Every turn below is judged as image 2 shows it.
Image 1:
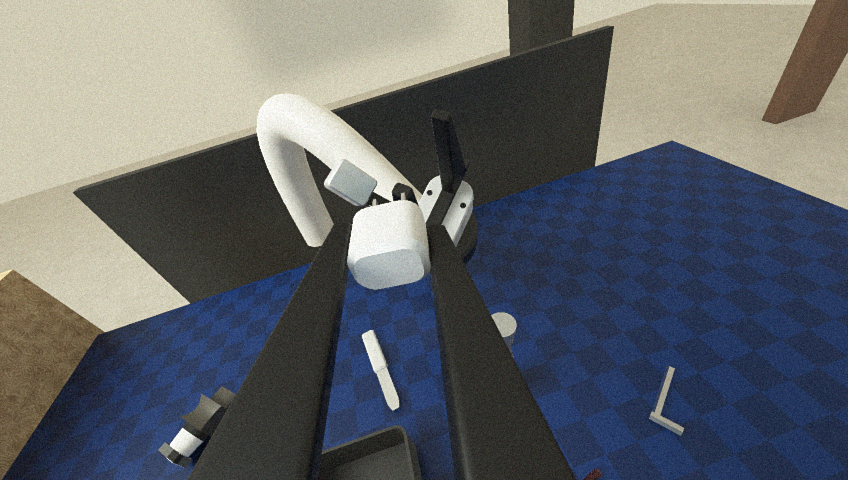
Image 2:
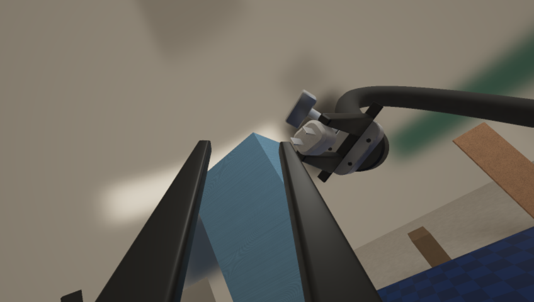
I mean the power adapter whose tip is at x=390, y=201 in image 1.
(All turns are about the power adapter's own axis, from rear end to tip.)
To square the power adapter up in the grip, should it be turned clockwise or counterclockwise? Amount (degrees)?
counterclockwise, 16.6 degrees
